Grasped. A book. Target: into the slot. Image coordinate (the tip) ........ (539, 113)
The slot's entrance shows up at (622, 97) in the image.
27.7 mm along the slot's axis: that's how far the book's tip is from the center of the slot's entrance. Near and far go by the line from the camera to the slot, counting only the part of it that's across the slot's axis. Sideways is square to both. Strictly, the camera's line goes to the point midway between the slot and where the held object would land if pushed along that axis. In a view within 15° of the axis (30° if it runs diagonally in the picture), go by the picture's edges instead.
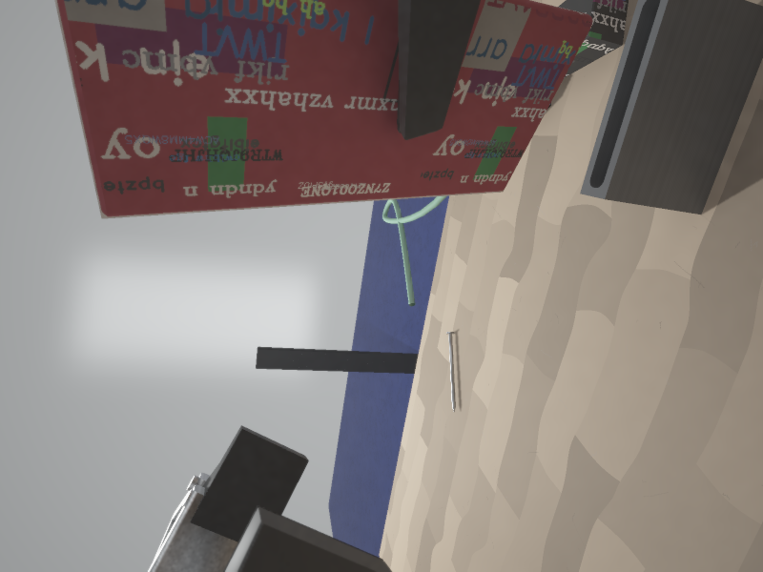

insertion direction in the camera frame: [0.96, 0.08, 0.26]
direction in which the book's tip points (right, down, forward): [0.86, -0.15, 0.49]
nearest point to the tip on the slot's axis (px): (551, 80)
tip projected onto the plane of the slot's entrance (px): (608, 128)
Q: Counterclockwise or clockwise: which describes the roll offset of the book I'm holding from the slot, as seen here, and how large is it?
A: Clockwise, 26°.
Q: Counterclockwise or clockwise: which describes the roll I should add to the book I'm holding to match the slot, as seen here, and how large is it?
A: Counterclockwise, 26°.
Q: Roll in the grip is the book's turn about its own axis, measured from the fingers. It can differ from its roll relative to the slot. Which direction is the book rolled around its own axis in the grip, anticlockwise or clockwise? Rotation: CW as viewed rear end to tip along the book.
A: anticlockwise
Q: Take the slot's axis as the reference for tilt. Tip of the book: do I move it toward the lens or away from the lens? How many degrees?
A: Toward the lens, 19°
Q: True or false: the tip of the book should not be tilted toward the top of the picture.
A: True
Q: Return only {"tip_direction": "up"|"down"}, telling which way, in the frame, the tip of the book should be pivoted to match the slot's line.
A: {"tip_direction": "down"}
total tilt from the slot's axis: 20 deg
